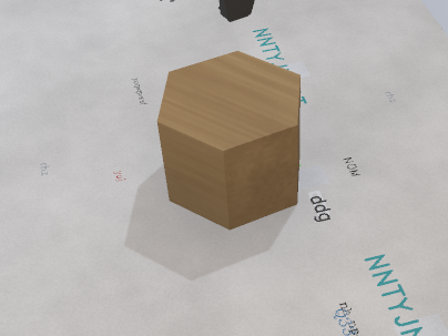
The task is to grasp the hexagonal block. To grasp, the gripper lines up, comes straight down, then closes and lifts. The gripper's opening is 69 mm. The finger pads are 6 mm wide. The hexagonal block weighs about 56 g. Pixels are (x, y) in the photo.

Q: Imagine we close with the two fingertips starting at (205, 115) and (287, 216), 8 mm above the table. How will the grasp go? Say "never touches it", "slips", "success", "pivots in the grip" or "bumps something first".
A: success
